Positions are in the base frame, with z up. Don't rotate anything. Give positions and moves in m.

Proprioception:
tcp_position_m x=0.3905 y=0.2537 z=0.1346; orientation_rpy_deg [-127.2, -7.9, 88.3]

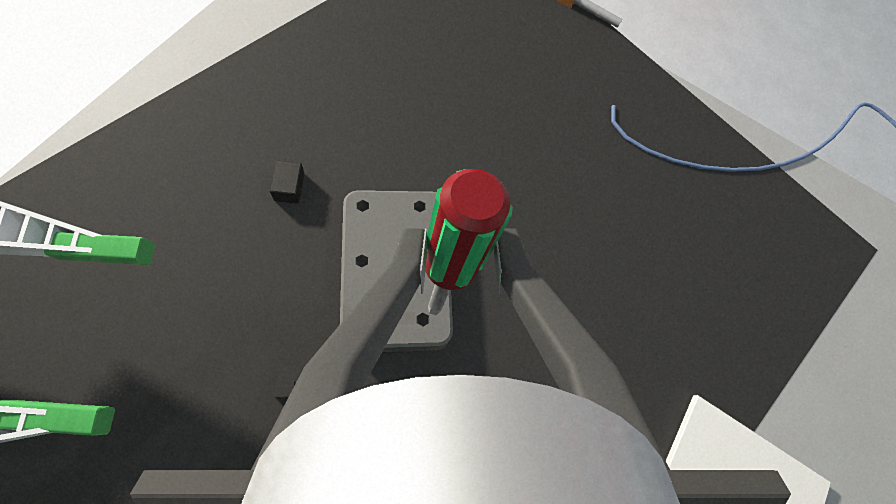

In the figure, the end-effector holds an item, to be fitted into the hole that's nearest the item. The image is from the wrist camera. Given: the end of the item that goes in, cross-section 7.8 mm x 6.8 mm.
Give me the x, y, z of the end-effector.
x=0.3905 y=0.2537 z=0.1346
